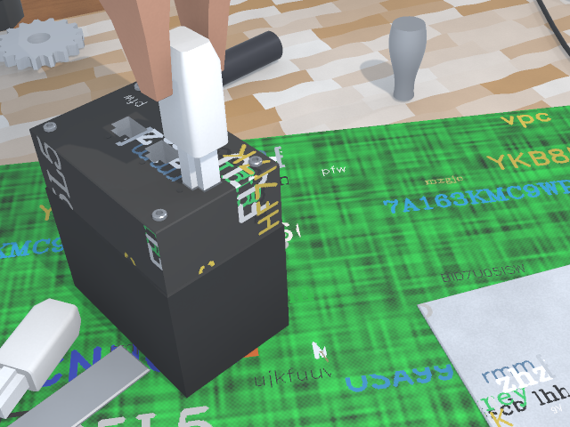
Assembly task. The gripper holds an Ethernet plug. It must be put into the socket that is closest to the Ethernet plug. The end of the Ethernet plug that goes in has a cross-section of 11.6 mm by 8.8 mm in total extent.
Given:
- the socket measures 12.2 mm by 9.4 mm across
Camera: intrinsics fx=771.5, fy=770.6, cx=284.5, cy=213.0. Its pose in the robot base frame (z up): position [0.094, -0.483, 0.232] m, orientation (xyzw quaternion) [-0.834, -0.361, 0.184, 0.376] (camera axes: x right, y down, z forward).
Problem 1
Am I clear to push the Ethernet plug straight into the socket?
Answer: Yes. It's lined up and straight, so guide it straight in.
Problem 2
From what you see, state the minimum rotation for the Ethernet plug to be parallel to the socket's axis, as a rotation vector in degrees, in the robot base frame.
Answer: [0, 0, 0]
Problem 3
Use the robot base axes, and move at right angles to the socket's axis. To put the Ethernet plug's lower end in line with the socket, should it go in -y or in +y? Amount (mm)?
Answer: 0 mm
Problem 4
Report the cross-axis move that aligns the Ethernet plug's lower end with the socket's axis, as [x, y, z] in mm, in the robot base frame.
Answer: [0.1, 0.1, 0.0]
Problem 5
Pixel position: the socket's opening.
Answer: (201, 178)
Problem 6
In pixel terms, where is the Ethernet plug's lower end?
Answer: (201, 178)
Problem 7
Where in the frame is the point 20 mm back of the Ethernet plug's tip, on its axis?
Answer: (194, 126)
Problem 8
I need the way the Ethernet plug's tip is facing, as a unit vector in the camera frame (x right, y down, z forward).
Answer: [0.03, 0.76, 0.65]
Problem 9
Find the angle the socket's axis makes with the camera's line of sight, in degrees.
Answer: 53
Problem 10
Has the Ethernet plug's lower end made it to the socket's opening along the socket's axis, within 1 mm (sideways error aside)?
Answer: yes
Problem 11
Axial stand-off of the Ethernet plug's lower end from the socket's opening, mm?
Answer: 0 mm
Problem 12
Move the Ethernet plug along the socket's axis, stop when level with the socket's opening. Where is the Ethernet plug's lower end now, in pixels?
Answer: (201, 178)
